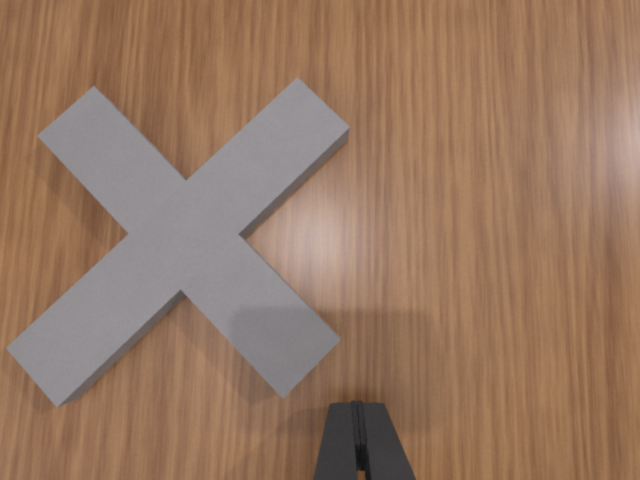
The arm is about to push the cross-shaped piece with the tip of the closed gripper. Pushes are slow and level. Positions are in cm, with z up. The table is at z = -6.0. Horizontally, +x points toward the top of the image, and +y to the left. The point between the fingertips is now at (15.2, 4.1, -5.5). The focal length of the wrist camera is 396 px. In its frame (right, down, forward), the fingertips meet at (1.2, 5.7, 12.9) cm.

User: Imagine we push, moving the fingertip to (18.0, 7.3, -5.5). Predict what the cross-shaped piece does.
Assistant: It slides along with almost no turn.

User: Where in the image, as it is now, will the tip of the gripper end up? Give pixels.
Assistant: (258, 325)
